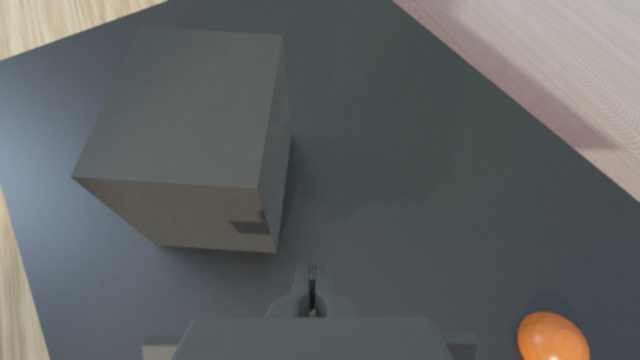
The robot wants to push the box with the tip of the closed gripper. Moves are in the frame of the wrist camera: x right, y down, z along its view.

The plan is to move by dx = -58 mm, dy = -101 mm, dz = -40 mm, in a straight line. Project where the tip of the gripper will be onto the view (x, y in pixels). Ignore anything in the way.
(172, 67)

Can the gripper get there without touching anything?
No
